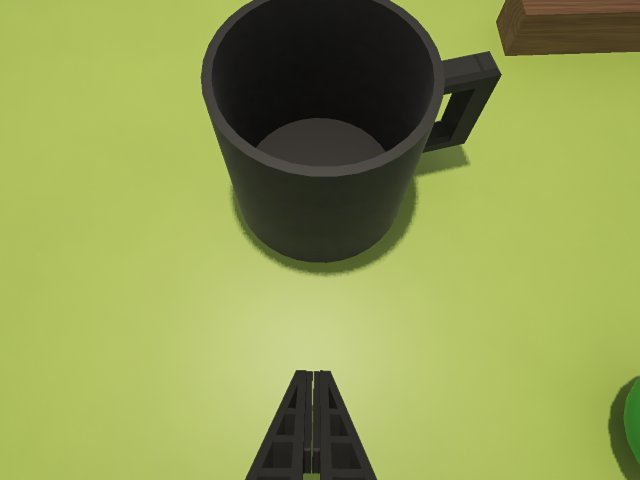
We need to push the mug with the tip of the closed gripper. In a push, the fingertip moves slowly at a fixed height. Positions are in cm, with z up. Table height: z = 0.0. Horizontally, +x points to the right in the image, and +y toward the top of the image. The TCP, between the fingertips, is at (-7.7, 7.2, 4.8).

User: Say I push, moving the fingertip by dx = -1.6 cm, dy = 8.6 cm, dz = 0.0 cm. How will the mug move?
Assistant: It slides, and turns clockwise by about 20° (seen from above).

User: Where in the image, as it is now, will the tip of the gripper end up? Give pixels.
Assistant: (273, 151)

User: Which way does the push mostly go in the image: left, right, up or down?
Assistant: up
